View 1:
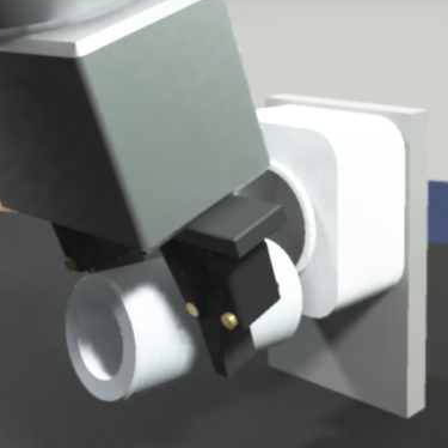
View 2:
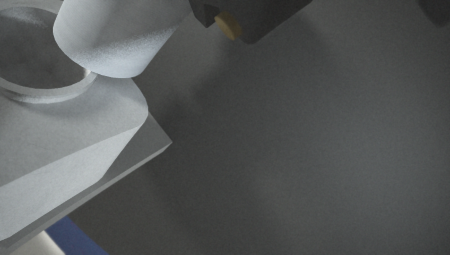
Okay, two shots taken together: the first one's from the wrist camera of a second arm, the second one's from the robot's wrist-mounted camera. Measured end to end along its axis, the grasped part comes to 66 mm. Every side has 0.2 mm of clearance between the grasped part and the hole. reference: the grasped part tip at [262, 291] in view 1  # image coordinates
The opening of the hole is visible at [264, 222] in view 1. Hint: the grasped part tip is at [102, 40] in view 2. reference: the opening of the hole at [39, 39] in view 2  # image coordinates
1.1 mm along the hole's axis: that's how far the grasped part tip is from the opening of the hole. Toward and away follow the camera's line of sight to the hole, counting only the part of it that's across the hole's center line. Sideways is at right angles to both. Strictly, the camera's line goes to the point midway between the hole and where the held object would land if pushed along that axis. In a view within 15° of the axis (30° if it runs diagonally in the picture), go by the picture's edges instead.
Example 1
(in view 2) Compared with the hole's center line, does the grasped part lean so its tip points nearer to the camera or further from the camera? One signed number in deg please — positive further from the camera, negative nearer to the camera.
2
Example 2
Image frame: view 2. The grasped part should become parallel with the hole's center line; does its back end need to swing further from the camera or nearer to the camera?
further
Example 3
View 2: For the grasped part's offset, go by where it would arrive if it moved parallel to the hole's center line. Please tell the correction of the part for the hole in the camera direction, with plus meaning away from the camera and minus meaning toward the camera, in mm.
-14.3 mm
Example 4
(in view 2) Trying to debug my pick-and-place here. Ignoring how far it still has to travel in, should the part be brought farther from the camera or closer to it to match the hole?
Closer
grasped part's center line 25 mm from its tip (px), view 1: [207, 307]
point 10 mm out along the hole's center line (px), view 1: [243, 228]
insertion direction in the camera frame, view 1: [0.63, -0.10, 0.77]
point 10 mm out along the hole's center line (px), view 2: [51, 8]
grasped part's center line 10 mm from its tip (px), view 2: [116, 17]
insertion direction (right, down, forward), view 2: [-0.71, 0.59, 0.38]
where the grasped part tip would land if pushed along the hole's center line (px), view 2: [101, 42]
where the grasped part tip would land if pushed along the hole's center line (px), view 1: [264, 290]
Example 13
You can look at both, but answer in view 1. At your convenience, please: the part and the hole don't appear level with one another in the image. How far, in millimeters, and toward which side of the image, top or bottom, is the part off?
Toward the bottom, 22.4 mm
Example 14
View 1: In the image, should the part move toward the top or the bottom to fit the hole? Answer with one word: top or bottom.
top
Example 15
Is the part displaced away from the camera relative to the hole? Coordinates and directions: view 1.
Yes
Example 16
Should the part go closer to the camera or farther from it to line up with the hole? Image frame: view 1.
Closer
